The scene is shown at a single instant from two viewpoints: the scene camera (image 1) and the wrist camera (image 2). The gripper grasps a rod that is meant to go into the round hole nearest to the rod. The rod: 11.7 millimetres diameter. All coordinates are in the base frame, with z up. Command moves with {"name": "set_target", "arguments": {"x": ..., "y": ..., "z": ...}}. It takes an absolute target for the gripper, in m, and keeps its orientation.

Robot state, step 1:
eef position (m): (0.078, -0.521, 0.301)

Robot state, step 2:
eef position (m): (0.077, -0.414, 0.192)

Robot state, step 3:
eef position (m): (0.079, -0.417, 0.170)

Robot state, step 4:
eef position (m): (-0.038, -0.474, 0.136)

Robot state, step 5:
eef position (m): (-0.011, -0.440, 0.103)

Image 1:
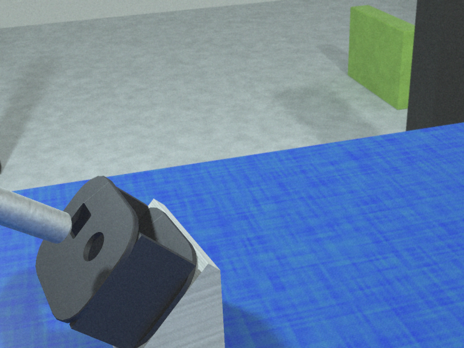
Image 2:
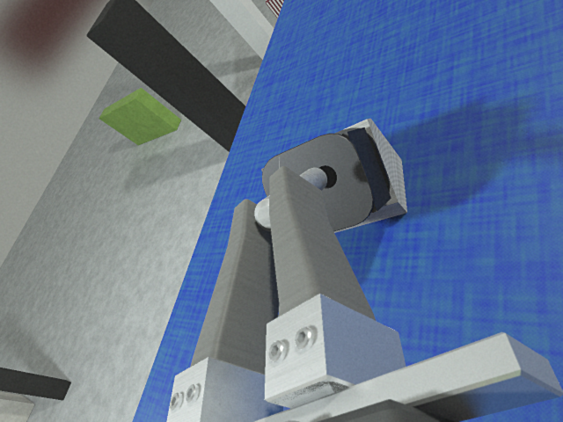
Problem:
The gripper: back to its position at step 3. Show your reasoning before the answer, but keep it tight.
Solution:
Now at (-0.011, -0.440, 0.103)
Move by (0.090, 0.023, 0.067)
x: -0.011 + 0.090 = 0.079
y: -0.440 + 0.023 = -0.417
z: 0.103 + 0.067 = 0.170
Answer: {"name": "set_target", "arguments": {"x": 0.079, "y": -0.417, "z": 0.170}}
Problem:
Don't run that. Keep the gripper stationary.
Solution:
{"name": "set_target", "arguments": {"x": -0.011, "y": -0.440, "z": 0.103}}
